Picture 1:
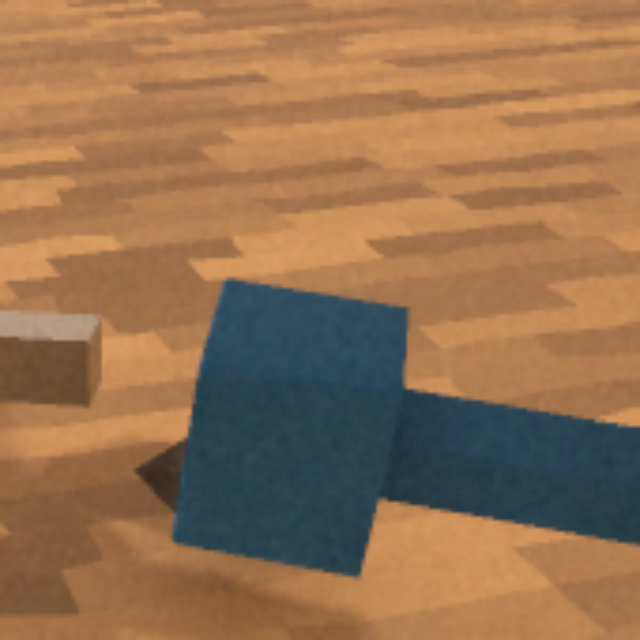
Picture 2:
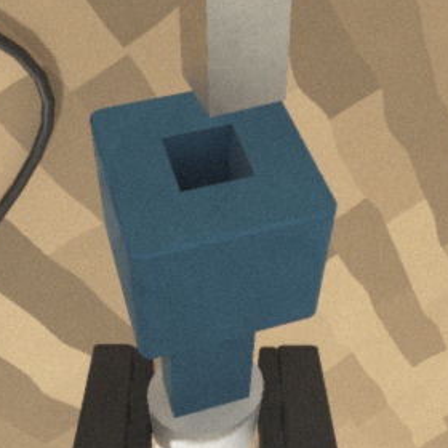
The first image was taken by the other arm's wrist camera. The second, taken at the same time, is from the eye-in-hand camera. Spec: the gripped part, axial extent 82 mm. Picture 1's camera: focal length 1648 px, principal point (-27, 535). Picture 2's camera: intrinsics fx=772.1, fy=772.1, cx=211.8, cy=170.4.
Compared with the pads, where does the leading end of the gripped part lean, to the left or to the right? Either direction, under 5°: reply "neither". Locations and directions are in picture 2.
neither
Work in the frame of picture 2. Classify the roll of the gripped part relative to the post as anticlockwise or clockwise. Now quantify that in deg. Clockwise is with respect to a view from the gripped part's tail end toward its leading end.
4° anticlockwise
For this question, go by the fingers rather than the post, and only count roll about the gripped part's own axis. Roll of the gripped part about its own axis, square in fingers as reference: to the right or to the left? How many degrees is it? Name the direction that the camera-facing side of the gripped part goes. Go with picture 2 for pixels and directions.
17° right
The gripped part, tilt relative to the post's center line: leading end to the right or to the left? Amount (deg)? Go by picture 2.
2° right
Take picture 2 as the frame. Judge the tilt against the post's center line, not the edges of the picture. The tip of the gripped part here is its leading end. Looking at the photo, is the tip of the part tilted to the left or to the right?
To the right.
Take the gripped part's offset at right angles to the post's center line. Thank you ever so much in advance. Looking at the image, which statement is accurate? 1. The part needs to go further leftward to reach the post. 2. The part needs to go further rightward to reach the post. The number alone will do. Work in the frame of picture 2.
2
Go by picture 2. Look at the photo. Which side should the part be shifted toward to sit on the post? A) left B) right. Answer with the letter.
B
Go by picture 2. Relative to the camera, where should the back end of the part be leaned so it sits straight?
Toward the camera
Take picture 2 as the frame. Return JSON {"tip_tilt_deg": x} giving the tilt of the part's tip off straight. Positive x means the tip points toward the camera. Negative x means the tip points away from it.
{"tip_tilt_deg": 7}
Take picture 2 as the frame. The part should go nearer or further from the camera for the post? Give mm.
Nearer, 3 mm.
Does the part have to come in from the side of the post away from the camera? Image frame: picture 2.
Yes
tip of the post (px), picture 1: (95, 361)
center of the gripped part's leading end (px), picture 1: (198, 408)
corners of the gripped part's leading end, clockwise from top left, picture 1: (225, 272), (197, 446), (169, 548), (199, 363)
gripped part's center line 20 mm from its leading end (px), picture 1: (441, 451)
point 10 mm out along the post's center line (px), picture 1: (214, 368)
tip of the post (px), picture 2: (232, 86)
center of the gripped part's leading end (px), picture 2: (207, 156)
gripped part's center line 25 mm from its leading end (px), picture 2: (206, 316)
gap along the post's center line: 9 mm
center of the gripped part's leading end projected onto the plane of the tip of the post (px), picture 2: (204, 66)
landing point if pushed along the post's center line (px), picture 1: (93, 402)
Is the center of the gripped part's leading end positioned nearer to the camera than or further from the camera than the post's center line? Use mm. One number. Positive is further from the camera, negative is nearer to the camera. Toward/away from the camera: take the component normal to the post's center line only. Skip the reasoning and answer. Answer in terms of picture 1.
0
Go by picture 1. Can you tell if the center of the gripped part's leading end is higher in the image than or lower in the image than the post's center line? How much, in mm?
3 mm lower
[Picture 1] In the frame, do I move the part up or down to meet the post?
up
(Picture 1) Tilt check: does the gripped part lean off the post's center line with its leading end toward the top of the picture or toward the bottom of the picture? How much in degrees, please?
6° up
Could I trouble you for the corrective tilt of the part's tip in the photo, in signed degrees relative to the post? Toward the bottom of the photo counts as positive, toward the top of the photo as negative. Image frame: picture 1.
+6°
